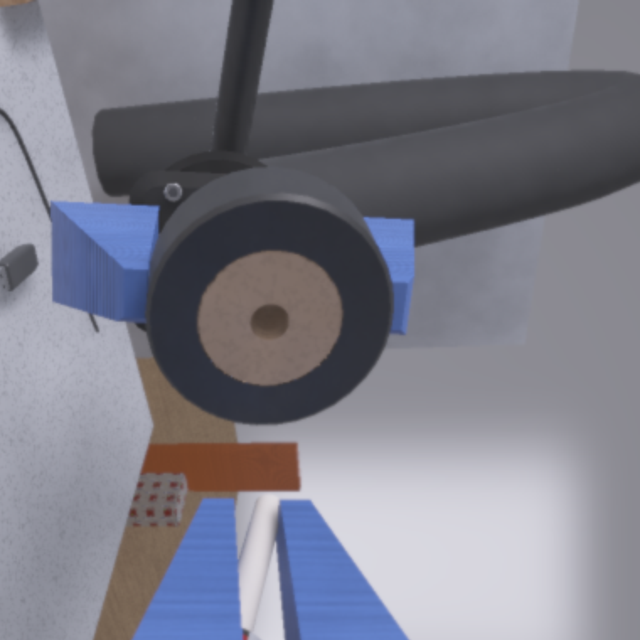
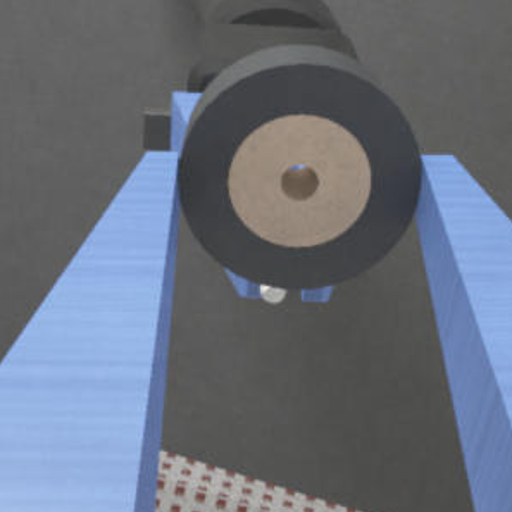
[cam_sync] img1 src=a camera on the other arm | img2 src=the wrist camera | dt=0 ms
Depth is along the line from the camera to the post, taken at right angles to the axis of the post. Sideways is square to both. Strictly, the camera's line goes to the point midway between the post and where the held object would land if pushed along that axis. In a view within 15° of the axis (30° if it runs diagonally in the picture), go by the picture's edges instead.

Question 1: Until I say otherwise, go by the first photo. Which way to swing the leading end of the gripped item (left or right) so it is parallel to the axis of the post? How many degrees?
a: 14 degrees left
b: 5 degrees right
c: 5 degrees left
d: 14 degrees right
a

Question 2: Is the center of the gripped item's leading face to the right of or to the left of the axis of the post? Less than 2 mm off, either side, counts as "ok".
left

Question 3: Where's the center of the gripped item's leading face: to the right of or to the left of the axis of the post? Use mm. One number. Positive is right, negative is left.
-9.6

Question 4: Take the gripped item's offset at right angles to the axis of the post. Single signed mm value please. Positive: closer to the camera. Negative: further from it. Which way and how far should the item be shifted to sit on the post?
-32.2

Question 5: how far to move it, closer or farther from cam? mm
farther, 32.2 mm

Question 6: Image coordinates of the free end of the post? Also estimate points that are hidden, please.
[270, 502]

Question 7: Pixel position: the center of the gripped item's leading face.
[269, 322]

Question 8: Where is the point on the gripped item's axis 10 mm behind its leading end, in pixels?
[265, 297]

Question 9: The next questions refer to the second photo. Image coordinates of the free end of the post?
[271, 294]

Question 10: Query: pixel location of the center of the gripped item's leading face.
[294, 153]

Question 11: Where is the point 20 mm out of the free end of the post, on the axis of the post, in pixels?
[249, 345]

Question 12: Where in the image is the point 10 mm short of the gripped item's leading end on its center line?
[297, 172]

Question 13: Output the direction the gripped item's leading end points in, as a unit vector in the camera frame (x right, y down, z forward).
[0.01, -0.36, 0.93]

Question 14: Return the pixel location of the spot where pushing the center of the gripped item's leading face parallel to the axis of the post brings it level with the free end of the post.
[299, 145]

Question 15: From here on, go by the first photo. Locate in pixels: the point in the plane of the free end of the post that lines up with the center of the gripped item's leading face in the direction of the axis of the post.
[264, 335]
